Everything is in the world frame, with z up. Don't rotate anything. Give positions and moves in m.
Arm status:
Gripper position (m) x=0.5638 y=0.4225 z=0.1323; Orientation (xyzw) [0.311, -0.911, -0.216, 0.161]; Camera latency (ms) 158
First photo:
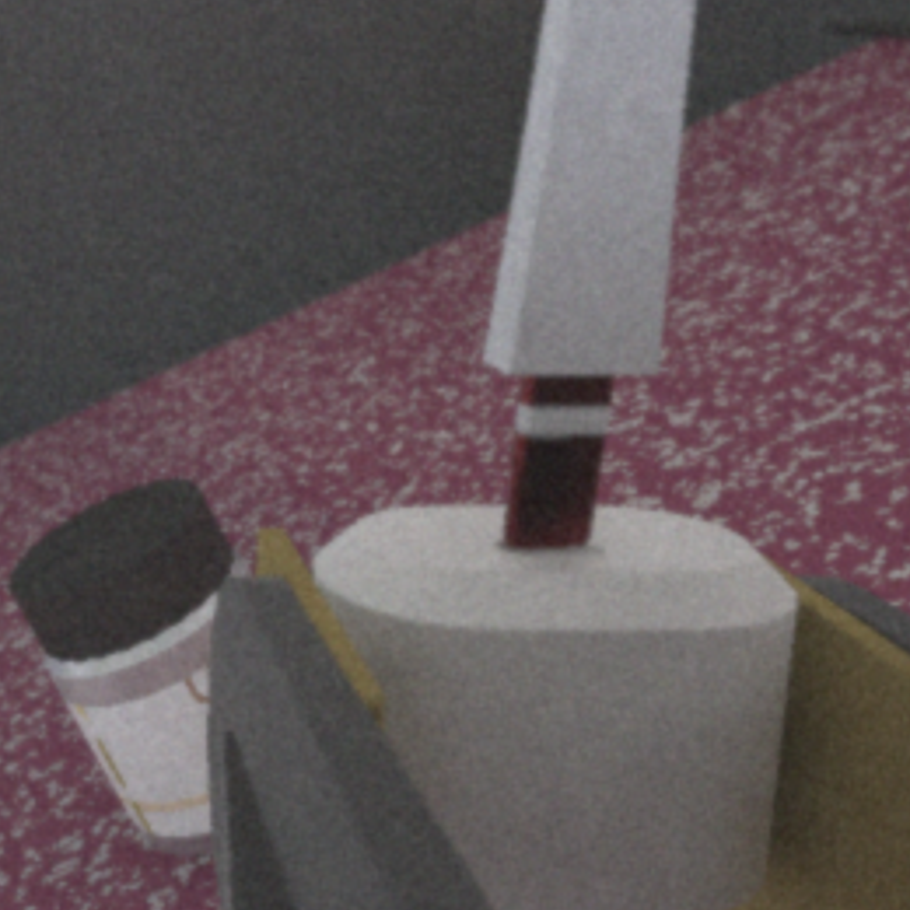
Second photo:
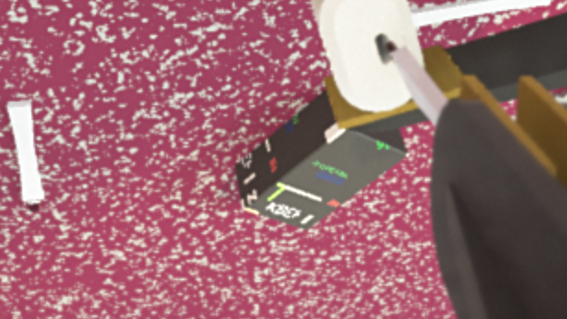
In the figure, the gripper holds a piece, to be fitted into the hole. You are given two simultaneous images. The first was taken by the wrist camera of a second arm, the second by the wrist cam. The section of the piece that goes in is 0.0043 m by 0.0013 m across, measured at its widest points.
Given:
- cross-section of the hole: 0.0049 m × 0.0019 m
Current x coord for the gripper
0.5638 m
